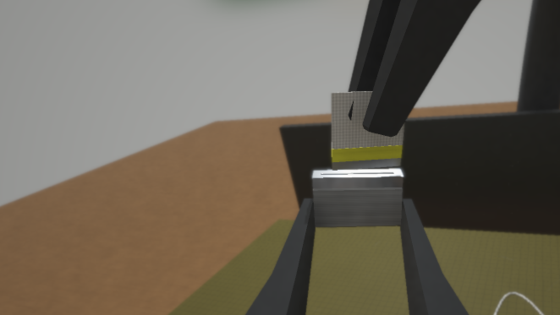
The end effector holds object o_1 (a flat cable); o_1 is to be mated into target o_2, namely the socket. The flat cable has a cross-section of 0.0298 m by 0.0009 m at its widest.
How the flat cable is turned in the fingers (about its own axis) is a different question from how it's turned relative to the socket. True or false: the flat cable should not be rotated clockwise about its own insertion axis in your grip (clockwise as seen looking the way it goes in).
True
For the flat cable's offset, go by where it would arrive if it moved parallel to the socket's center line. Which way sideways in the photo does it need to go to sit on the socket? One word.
left
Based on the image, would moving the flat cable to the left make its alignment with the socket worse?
No
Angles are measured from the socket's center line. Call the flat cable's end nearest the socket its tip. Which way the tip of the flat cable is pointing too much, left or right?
It points too much to the left.
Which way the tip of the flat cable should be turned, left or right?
It should be turned to the right.
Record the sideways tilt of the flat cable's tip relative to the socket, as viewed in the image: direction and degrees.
Left, 1.9°
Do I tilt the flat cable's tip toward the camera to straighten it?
Yes.
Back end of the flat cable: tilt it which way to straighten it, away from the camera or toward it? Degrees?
Away from the camera, 11.3°
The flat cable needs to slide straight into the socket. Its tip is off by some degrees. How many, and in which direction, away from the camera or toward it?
11.3 degrees, away from the camera.
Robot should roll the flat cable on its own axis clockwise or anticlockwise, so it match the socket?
clockwise
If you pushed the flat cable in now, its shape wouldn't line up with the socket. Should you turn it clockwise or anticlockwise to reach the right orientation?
Turn it clockwise.
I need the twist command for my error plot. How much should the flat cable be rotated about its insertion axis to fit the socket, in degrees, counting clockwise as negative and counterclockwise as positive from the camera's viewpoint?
-8.8°
